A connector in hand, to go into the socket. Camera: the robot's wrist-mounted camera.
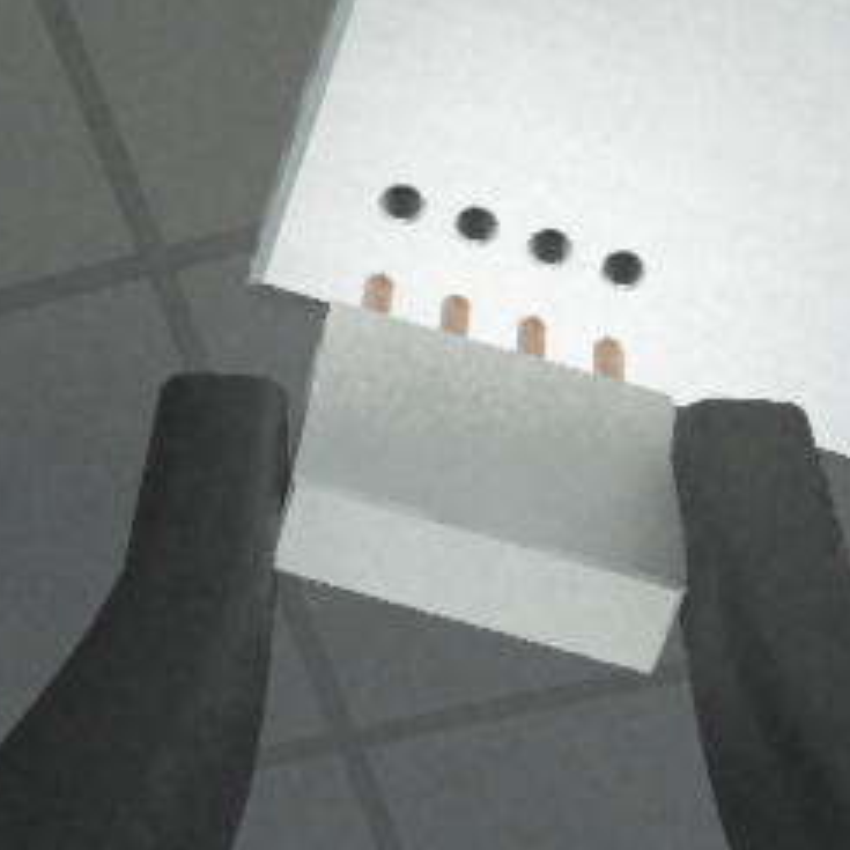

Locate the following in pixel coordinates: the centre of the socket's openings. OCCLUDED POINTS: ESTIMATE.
(512,237)
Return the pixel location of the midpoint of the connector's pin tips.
(493,318)
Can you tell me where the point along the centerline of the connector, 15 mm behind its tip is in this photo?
(483,449)
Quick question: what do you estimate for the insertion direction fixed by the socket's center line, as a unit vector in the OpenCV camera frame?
[0.07, -0.40, 0.91]
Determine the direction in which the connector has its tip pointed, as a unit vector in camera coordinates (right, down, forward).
[0.10, -0.39, 0.91]
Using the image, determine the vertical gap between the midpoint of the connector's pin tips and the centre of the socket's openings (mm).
5
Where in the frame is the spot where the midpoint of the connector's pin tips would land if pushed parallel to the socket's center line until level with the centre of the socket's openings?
(494,280)
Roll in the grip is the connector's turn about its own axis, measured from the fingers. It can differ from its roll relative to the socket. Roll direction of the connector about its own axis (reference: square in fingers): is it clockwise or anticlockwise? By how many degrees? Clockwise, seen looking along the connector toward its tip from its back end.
13° clockwise
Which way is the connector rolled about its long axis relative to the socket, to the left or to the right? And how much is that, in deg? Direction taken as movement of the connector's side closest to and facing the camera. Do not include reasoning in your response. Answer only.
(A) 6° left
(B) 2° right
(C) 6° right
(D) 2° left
D
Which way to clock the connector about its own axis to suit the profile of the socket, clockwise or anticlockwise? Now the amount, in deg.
2° clockwise
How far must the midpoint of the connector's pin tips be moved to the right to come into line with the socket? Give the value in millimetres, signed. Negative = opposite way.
1
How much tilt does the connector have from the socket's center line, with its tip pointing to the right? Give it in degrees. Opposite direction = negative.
2
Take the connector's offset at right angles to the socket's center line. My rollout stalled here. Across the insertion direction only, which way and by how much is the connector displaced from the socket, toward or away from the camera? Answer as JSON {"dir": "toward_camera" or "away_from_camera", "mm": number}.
{"dir": "away_from_camera", "mm": 3}
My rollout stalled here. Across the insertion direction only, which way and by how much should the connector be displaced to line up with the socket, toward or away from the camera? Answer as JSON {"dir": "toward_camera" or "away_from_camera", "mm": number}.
{"dir": "toward_camera", "mm": 3}
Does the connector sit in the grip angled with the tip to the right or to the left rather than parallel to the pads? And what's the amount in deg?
4° right
